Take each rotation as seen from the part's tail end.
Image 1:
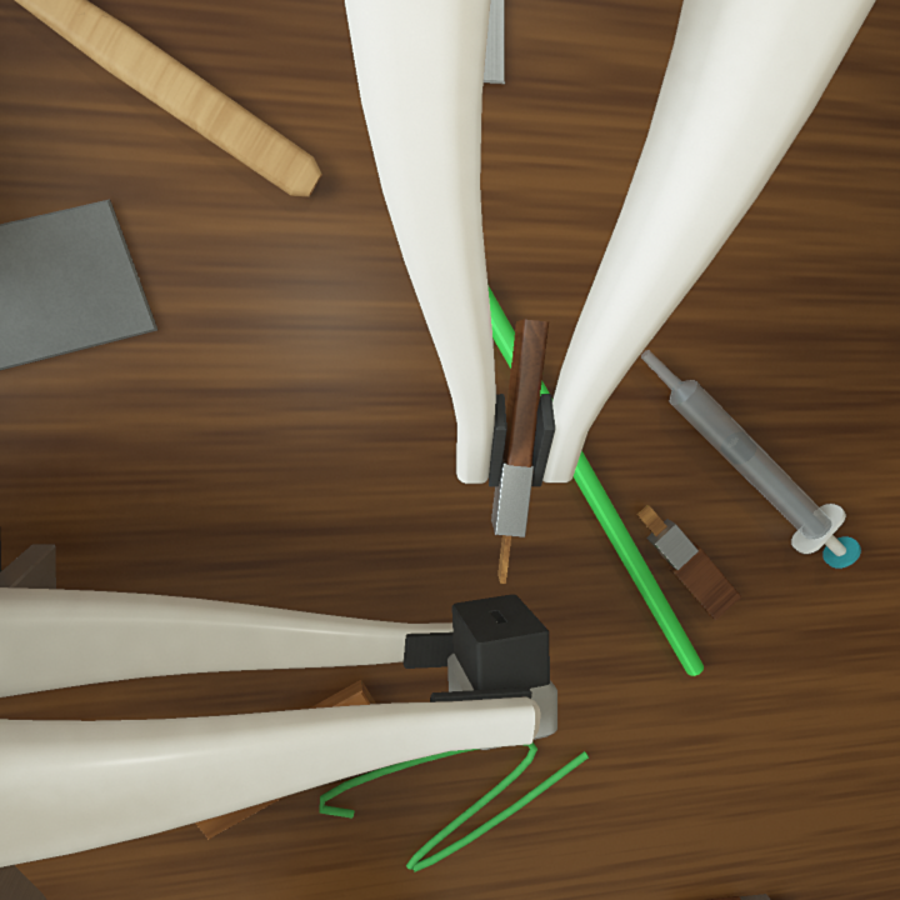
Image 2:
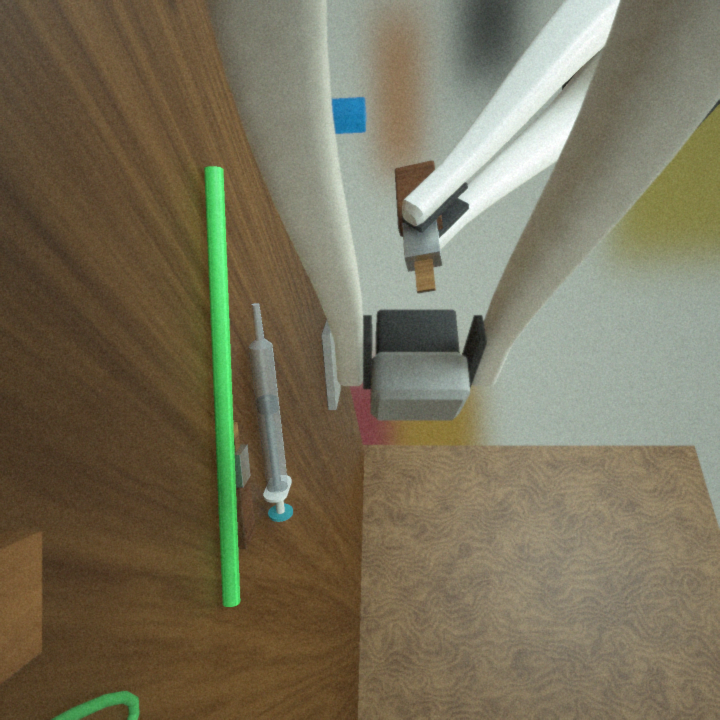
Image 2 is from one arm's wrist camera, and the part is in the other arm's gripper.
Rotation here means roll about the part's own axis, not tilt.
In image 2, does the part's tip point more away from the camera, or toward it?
Toward
